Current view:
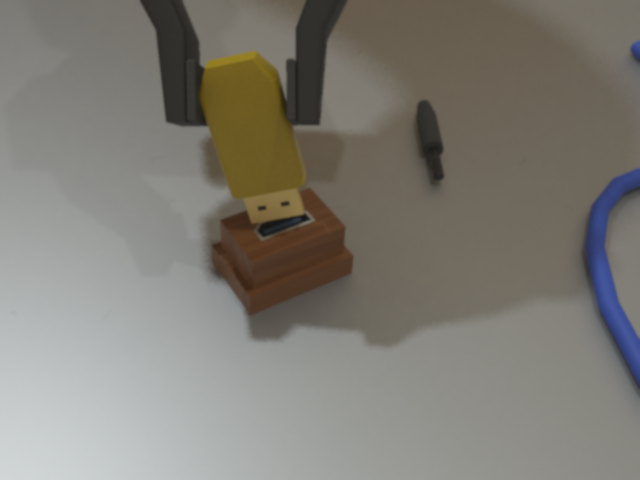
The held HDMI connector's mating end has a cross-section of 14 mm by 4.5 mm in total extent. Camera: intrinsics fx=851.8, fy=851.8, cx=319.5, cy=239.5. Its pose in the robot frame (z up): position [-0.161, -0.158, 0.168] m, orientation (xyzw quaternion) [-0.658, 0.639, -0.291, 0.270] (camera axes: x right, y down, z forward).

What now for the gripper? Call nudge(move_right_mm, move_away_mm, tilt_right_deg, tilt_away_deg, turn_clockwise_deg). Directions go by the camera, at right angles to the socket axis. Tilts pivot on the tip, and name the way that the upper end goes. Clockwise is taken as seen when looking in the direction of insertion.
nudge(1.1, 0.6, 15, -11, -32)
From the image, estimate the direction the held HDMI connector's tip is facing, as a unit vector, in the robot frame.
[-0.17, -0.27, -0.95]
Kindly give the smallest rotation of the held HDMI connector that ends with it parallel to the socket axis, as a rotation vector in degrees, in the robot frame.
[16, -10, 0]
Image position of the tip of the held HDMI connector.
[278, 215]
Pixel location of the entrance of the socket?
[282, 223]
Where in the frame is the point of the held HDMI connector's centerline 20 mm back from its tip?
[258, 148]
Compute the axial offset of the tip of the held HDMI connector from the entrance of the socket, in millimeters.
3.4
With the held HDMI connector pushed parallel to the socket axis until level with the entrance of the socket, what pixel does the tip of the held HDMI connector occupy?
[278, 224]
